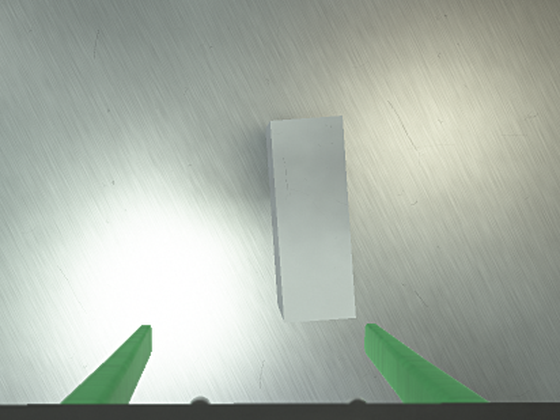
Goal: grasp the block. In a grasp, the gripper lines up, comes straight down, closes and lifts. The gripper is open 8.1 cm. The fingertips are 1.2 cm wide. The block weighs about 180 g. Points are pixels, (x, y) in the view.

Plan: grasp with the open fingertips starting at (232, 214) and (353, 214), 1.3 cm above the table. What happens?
It's held firmly, and lifts cleanly.
